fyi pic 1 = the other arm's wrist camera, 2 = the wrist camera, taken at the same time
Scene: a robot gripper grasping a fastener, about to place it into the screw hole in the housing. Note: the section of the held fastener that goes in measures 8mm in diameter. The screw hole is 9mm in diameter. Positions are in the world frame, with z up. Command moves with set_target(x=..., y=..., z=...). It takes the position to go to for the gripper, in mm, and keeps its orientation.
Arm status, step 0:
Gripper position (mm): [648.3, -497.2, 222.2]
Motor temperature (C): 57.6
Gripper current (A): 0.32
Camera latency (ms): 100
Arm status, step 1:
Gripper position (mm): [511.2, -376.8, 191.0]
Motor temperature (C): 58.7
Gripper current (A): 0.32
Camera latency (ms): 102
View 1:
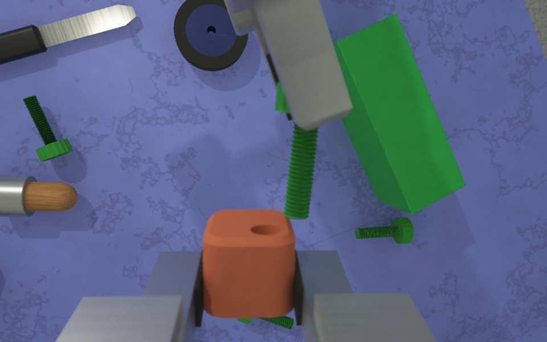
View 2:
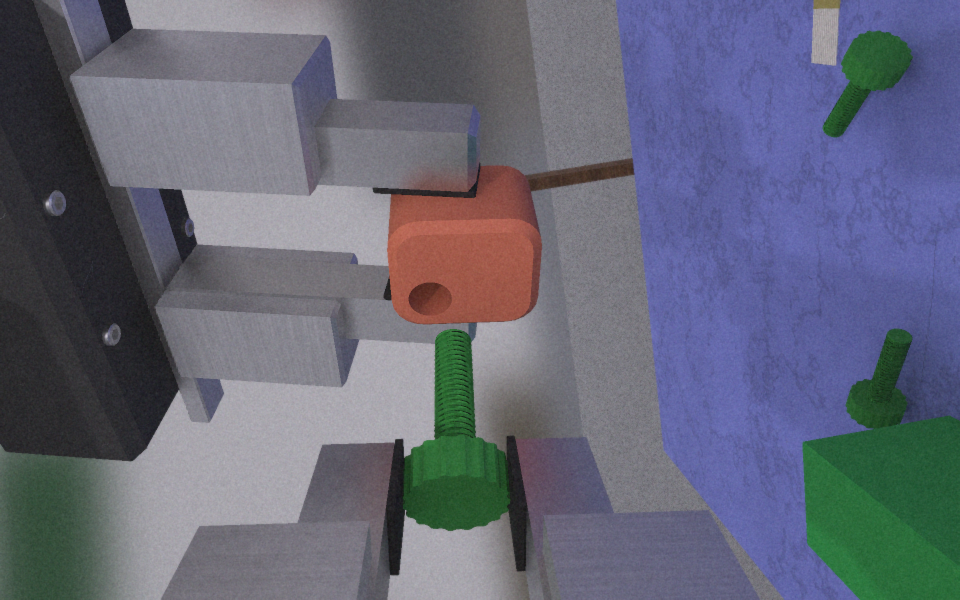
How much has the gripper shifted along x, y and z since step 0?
[-137.1, 120.4, -31.2]

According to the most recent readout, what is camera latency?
102 ms

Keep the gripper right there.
set_target(x=511.2, y=-376.8, z=191.0)
